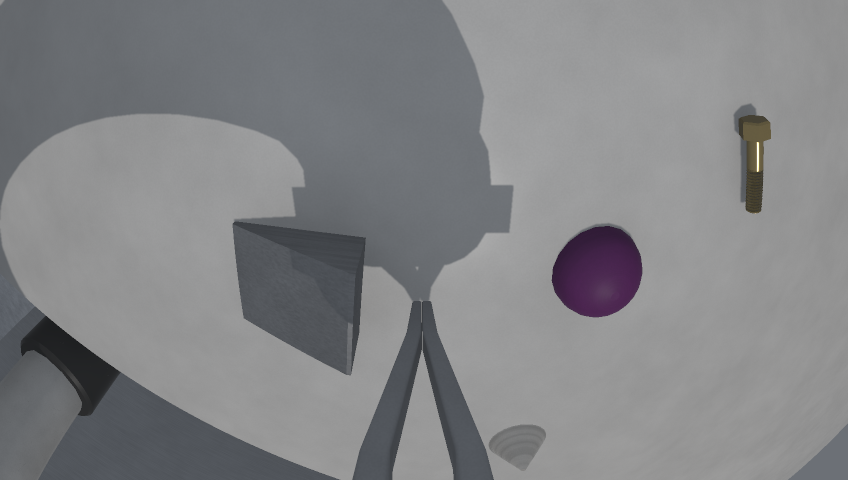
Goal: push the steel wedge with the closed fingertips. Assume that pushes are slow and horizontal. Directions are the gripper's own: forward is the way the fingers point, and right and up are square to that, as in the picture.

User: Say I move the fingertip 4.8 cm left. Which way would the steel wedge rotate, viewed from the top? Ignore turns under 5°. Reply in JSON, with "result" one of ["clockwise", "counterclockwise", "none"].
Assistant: {"result": "clockwise"}
